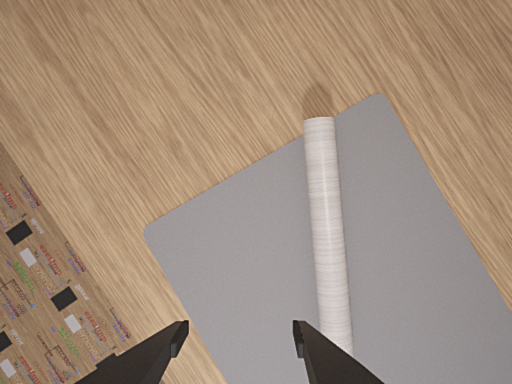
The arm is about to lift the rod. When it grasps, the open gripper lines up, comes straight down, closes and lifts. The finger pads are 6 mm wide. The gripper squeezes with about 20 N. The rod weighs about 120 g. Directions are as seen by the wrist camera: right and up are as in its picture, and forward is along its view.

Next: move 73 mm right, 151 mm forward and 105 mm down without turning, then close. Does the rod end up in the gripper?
No

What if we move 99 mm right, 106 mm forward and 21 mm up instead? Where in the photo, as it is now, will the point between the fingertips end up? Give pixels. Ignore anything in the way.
[378, 243]
